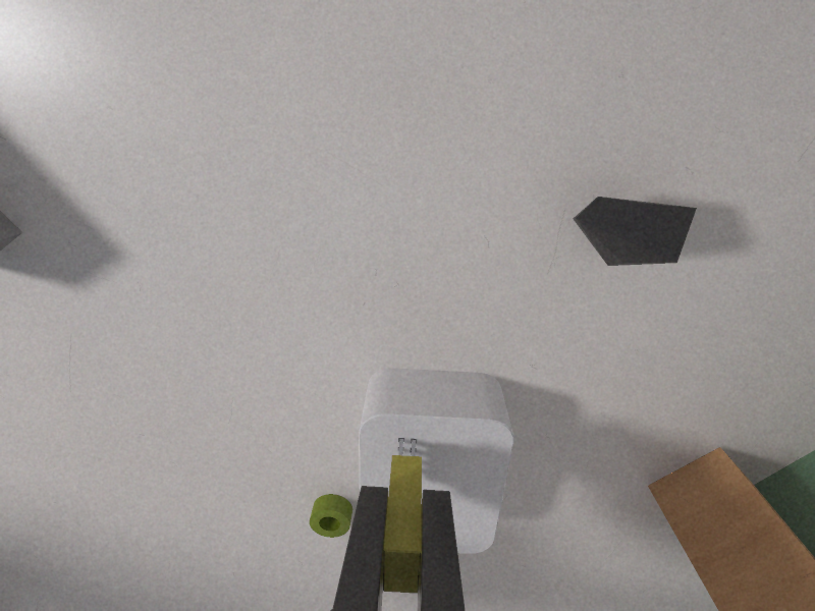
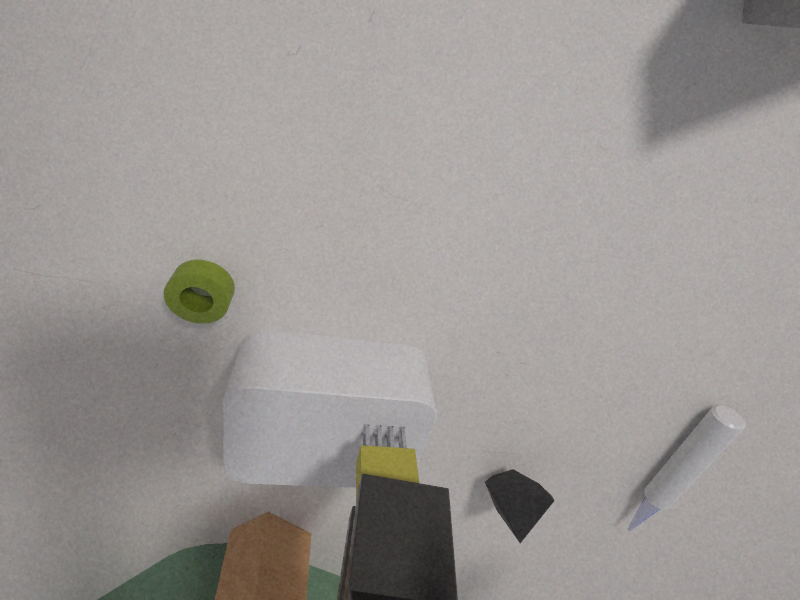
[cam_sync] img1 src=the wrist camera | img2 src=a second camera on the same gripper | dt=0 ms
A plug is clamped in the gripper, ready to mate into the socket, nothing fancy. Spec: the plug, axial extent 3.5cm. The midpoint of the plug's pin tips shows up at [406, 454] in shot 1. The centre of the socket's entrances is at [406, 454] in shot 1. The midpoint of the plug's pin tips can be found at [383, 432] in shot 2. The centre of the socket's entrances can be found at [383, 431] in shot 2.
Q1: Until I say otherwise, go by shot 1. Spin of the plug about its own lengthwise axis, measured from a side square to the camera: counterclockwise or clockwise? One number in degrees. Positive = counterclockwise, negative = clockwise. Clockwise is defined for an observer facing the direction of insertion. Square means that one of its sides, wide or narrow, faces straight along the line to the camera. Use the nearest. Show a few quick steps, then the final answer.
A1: Across its tip, its midline runs from [399, 453] to [414, 454]
Square to the camera, that would run from [399, 453] to [414, 454]
So it's rolled about 0°
So: 0
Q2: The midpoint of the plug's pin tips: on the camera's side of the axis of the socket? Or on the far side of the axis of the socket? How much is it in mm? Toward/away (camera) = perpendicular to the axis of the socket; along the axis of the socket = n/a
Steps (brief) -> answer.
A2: Shot 1: tip at [406, 454], socket at [406, 454]
Shot 2: tip at [383, 432], socket at [383, 431]
Let g be the gap along the axis, d the offset away from shot 1's camera, and s the offset to the right in shot 1
s ≈ 0.0 mm
In shot 1 it looks 0.0 mm out along the axis: 0.71 g + 0.7 d = 0.0
In shot 2 it looks 0.2 mm across the axis (right is positive): -0.97 d - 0.24 s = 0.2
Solving: g = 0.2 mm, d = -0.2 mm
So: Camera's side, 0.2 mm
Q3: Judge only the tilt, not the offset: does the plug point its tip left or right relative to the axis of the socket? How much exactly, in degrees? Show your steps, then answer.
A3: Tip at [406, 454]
30 mm back along its center line: [402, 552]
If it were straight, that would be at [402, 552]
The difference has a component of 0.0 px left
At about 4.34 px/mm, that's 0.0 / 4.34 = 0.0 mm
Its back end leans asin(0.0 / 30) = 0° that way
So: 0°
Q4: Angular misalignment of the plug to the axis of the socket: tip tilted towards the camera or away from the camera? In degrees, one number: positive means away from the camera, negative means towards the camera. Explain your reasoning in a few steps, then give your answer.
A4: Tip at [406, 454]
30 mm back along its center line: [402, 552]
If it were straight, that would be at [402, 552]
The difference has a component of 0.4 px away from the camera
At about 2.77 px/mm, that's 0.4 / 2.77 = 0.1 mm
Its back end leans asin(0.1 / 30) = 0° that way
So: 0
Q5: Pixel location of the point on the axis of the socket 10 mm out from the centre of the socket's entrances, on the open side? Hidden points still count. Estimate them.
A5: [405, 481]
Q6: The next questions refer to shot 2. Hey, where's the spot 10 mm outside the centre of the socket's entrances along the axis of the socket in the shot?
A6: [385, 462]
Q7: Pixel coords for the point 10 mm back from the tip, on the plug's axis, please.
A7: [385, 462]
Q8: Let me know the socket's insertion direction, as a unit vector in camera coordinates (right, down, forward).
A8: [-0.09, -0.59, 0.80]
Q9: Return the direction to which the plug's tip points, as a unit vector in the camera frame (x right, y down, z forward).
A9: [-0.08, -0.59, 0.80]
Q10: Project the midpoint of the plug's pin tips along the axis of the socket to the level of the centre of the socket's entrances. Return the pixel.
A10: [383, 431]
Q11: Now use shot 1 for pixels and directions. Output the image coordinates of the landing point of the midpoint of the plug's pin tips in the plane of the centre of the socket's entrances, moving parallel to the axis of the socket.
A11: [406, 453]
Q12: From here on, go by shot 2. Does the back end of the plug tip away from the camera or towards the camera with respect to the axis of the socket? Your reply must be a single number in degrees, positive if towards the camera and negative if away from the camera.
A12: 0
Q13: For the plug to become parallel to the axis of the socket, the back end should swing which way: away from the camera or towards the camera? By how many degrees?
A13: 0°
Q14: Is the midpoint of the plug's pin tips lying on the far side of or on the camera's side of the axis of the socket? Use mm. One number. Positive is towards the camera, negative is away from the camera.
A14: -0.1
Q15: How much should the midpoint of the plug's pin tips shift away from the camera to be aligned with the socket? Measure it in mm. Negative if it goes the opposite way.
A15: -0.1
